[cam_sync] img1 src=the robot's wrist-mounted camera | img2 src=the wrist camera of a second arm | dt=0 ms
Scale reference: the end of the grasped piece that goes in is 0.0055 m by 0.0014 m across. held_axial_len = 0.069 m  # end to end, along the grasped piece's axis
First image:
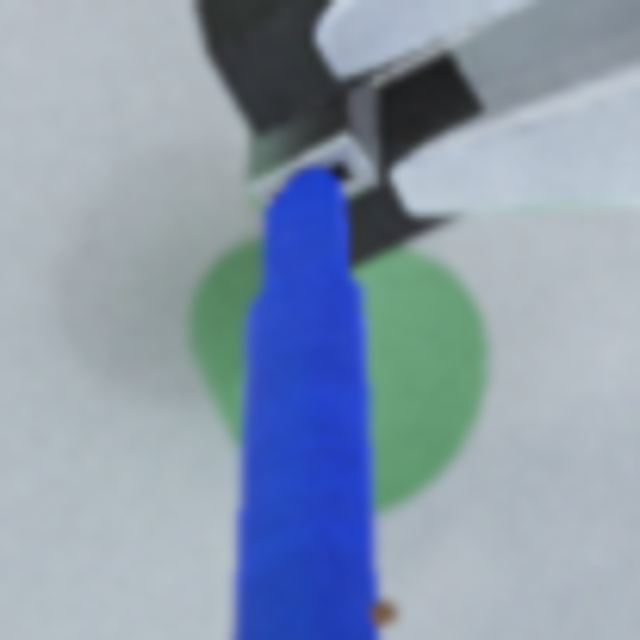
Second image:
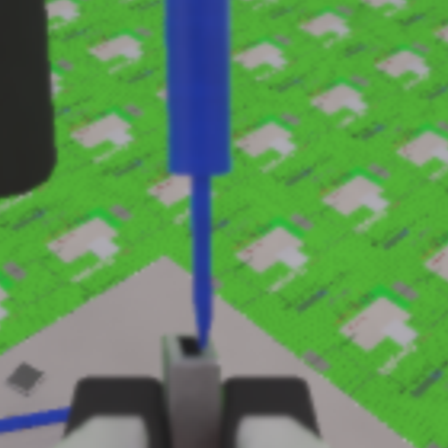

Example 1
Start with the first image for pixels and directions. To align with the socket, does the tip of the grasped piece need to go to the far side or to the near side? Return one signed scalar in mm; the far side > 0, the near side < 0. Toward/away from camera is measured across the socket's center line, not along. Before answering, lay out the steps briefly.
The first image: tip at (305, 176), socket at (312, 187)
The second image: tip at (202, 343), socket at (189, 345)
Let g be the gap along the axis, d the offset away from the first image's camera, and s the offset to the right in the first image
s ≈ -0.5 mm
In the first image it looks -0.8 mm out along the axis: 0.54 g + 0.84 d = -0.8
In the second image it looks 0.1 mm out along the axis: 0.95 g + 0.14 d - 0.28 s = 0.1
Solving: g = 0.1 mm, d = -1.0 mm
Answer: 1.0

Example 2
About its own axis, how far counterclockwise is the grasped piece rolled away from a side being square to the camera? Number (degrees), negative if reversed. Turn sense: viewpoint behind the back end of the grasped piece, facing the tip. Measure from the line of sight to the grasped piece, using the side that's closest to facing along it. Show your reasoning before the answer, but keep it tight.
Across its tip, its midline runs from (290, 182) to (320, 169)
Square to the camera, that would run from (288, 176) to (322, 176)
So it's rolled about 29° counterclockwise
Answer: 29

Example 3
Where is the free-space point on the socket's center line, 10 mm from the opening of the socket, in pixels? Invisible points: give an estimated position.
(313, 269)

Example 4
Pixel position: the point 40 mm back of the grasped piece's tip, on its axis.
(304, 602)

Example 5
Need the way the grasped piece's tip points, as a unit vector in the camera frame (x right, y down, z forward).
[0.00, -0.50, 0.87]

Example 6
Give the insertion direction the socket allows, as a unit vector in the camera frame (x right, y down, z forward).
[0.00, -0.50, 0.87]

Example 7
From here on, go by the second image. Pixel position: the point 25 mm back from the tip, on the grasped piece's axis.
(198, 56)

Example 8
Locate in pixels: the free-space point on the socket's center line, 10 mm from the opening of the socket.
(187, 236)

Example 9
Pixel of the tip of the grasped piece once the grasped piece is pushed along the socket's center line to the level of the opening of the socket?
(202, 345)

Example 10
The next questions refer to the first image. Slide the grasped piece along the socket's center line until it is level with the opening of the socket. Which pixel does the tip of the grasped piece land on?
(305, 174)

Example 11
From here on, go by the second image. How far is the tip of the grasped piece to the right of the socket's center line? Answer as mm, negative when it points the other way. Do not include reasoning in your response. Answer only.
1.2
